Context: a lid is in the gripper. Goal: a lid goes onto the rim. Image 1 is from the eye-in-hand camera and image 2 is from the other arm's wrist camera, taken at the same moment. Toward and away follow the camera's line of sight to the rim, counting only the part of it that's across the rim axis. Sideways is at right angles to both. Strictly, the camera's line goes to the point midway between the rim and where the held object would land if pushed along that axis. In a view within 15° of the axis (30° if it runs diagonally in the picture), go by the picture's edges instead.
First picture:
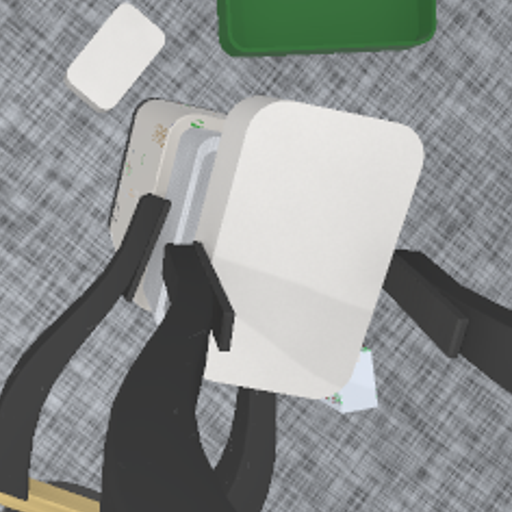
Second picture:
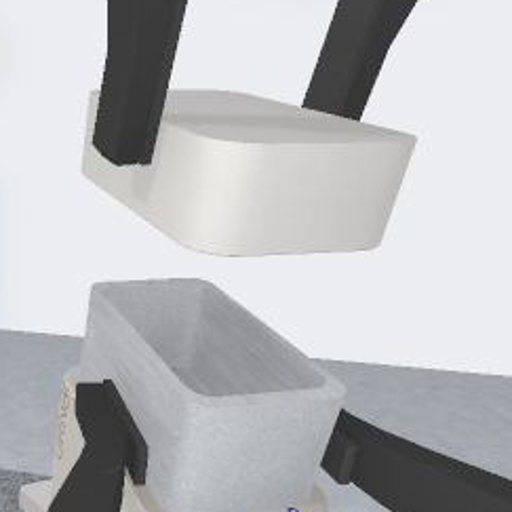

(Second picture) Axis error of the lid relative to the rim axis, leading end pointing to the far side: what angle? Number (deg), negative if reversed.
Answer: 0.0
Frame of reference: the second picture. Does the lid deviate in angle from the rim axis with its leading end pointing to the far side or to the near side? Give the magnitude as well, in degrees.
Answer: 0.0°
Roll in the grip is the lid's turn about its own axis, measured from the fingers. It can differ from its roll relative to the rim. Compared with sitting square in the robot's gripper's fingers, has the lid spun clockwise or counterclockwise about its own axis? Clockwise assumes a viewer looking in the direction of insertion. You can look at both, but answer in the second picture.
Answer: Clockwise
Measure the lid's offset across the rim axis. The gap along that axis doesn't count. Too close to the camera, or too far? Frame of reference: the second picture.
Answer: Too far.
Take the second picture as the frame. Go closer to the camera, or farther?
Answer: Closer.
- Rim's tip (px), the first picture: (231, 245)
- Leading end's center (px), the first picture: (274, 236)
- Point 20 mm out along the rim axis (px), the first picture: (253, 268)
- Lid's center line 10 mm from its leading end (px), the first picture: (289, 248)
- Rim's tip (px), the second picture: (200, 330)
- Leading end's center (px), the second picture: (208, 201)
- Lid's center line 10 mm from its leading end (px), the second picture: (218, 150)
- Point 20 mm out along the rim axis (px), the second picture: (221, 237)
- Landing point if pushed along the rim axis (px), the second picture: (185, 311)
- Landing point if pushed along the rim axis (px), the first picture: (244, 213)
